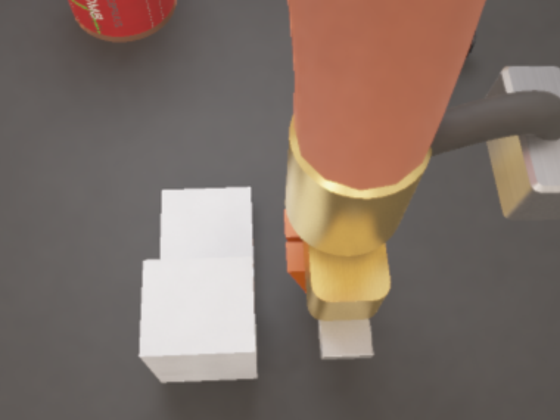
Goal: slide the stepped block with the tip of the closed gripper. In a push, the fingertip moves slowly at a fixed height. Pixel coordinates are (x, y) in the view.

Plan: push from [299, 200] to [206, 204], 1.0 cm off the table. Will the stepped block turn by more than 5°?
Yes
